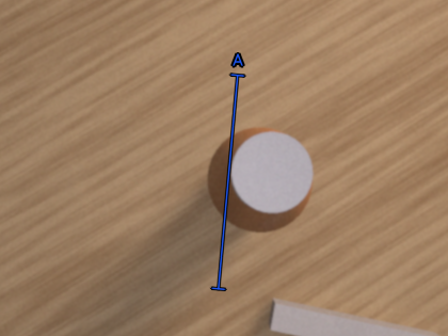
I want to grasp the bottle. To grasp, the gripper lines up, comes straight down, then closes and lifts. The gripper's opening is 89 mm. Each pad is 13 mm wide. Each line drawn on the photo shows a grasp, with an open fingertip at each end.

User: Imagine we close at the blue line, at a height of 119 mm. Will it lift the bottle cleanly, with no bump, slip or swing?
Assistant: No.
